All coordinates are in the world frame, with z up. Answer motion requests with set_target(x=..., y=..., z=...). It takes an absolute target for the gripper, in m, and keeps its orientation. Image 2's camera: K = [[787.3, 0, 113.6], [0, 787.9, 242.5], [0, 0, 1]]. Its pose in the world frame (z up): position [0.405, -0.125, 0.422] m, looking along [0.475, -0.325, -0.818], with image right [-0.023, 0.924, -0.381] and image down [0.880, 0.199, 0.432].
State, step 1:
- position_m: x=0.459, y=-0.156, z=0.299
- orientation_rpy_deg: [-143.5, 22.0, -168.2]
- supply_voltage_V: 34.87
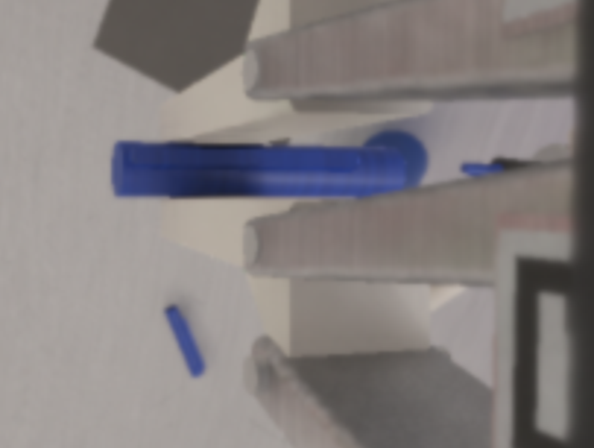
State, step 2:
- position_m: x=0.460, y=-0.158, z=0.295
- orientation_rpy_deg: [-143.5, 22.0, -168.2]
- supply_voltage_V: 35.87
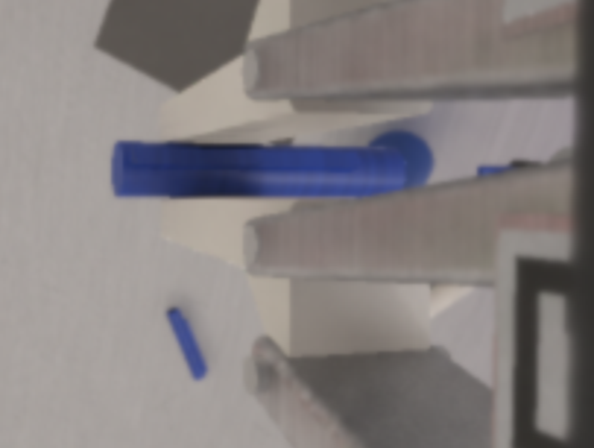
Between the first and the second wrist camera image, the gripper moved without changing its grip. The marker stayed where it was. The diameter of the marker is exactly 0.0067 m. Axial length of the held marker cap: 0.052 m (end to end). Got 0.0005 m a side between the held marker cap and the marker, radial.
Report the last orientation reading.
[-143.5, 22.0, -168.2]
